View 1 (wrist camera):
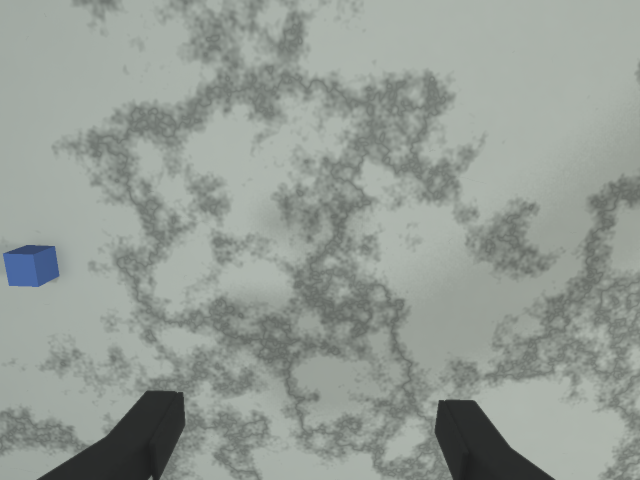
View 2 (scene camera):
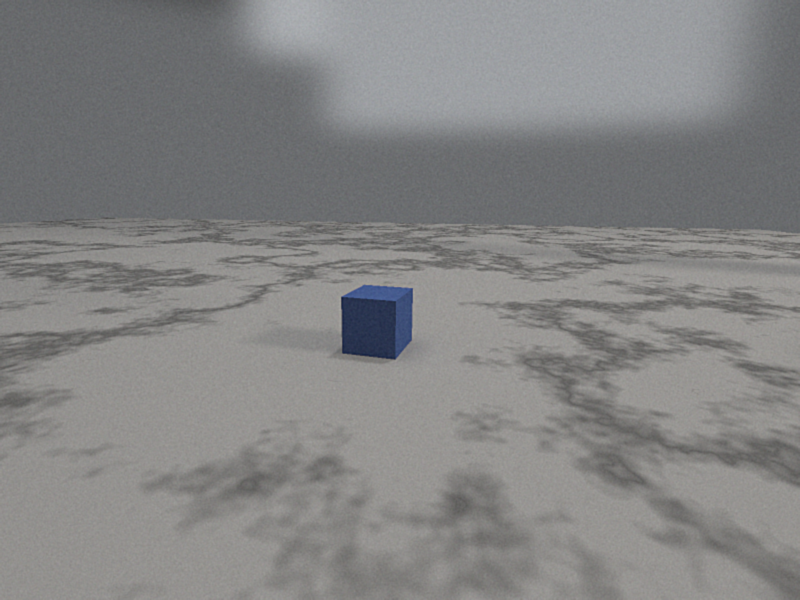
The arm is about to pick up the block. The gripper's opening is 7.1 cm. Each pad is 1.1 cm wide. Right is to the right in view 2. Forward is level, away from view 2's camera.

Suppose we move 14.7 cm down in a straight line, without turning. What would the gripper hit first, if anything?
Nothing
